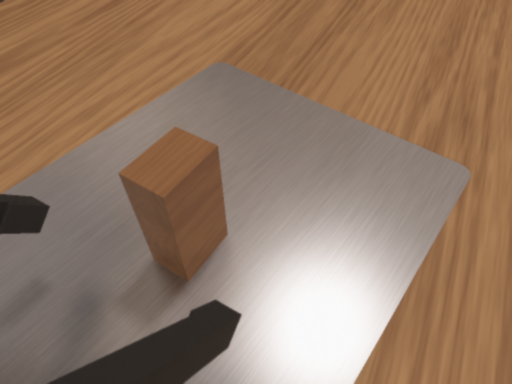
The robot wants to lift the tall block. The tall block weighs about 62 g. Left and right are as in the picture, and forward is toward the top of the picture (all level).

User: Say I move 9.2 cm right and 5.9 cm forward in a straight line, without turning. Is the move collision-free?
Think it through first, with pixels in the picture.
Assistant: Path of the gripper's tip: (119, 262) to (294, 177)
Height above the table: 5.0 cm to 5.0 cm
After 8.9 cm, a finger hits the tall block at (167, 164).
Answer: No
